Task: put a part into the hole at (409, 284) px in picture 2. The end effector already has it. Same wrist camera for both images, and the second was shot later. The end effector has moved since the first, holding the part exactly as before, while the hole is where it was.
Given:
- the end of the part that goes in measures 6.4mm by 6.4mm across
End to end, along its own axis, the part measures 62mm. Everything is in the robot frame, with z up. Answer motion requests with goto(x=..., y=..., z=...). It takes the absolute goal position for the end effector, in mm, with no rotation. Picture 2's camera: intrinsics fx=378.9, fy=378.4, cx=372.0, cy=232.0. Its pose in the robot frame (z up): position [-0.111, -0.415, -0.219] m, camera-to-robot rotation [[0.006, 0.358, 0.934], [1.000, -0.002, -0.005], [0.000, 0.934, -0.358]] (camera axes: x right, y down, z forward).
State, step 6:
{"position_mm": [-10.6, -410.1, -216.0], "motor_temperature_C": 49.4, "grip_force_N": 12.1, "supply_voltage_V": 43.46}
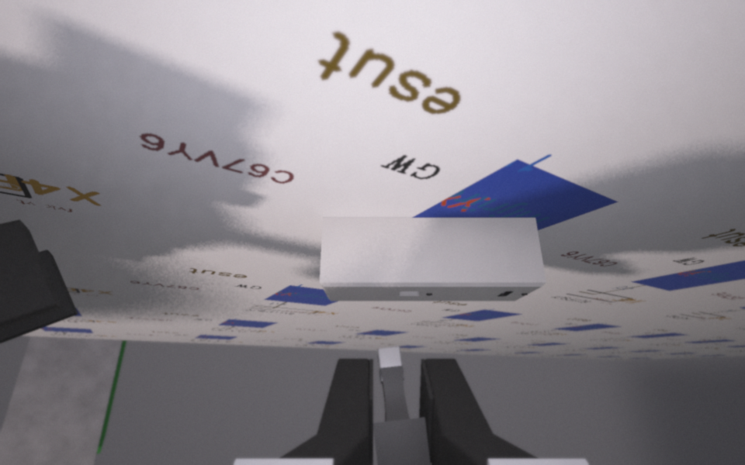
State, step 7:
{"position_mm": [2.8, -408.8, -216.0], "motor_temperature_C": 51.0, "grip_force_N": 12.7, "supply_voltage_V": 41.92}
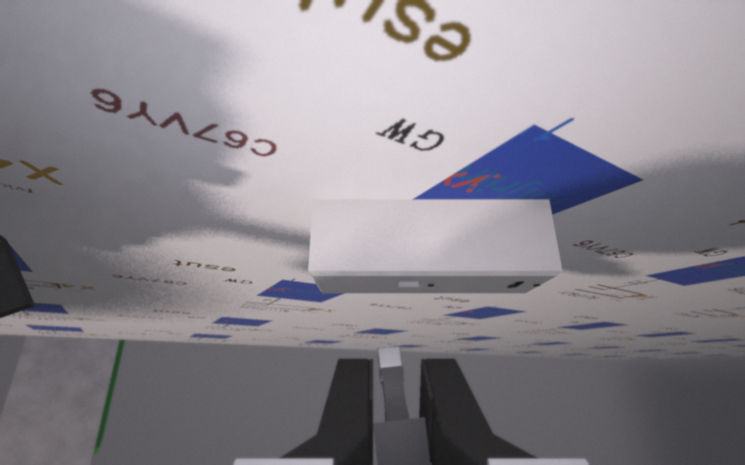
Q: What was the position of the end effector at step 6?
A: [-10.6, -410.1, -216.0]
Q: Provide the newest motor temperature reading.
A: 51.0 C
